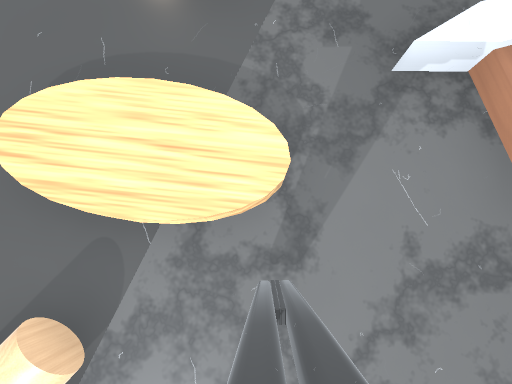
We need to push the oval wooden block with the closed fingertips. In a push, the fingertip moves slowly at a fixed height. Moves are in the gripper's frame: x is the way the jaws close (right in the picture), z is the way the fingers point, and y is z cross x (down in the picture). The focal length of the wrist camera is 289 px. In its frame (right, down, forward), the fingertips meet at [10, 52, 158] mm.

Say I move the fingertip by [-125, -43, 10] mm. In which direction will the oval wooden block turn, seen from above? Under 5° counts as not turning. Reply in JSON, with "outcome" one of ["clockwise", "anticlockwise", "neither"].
{"outcome": "neither"}
